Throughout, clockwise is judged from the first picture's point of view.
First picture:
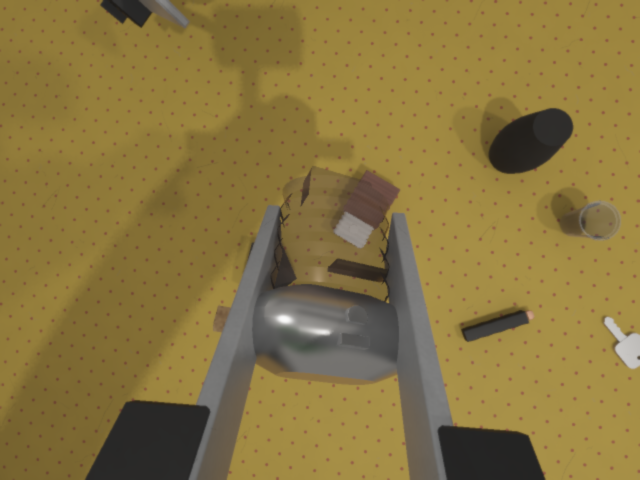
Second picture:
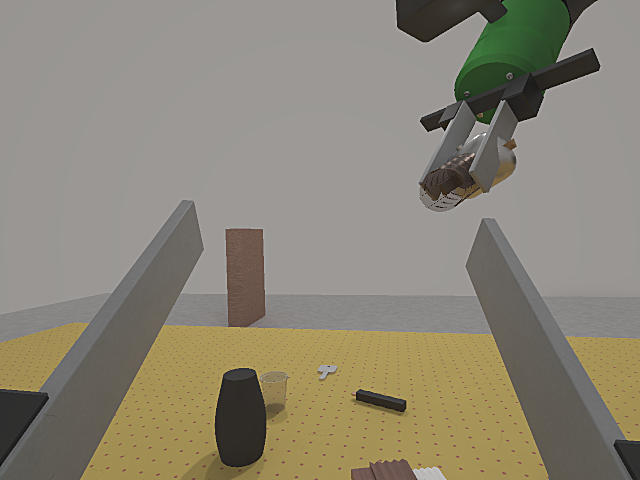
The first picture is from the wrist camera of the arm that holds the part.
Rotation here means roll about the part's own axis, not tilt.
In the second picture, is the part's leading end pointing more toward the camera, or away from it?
toward
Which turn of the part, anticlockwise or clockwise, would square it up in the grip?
anticlockwise
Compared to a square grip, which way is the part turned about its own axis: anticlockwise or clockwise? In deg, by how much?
clockwise, 21 degrees
